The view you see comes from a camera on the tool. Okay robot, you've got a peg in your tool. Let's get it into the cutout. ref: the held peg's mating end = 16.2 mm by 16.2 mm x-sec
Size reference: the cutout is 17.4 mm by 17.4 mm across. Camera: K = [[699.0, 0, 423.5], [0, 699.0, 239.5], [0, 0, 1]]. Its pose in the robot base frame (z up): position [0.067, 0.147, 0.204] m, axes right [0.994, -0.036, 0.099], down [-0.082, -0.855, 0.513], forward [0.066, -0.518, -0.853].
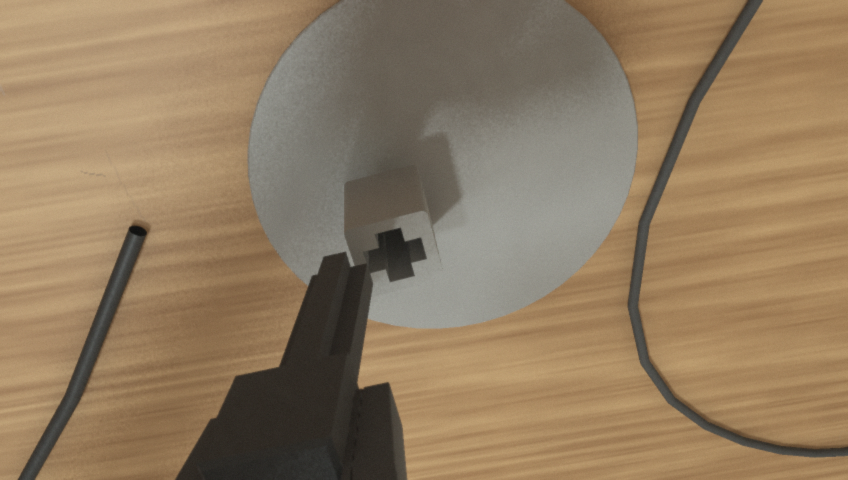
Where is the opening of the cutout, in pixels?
(395, 255)
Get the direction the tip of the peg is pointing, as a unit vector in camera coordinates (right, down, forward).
[0.00, -0.36, 0.93]
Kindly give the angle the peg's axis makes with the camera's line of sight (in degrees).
25.4°
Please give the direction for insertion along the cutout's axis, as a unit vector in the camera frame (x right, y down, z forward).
[-0.10, -0.51, 0.85]
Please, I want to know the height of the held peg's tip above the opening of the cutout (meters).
0.0062 m
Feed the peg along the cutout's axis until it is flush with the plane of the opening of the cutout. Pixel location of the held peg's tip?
(342, 267)
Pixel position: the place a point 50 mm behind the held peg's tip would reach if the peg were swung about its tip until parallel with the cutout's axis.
(342, 405)
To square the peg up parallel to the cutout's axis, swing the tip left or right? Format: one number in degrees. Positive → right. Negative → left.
-5.5
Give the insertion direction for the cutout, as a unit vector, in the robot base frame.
[0.00, 0.00, -1.00]
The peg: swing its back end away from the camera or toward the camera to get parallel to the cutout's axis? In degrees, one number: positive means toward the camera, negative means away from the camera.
-9.8
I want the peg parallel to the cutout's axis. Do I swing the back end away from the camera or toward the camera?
away
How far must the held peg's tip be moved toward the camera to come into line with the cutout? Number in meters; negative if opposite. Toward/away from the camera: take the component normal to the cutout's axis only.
0.0031
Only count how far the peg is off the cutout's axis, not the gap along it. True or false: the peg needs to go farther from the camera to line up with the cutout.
False
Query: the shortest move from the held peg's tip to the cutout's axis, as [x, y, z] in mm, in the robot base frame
[15.5, 2.7, 0.0]
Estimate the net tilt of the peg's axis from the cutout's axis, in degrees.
11.2°
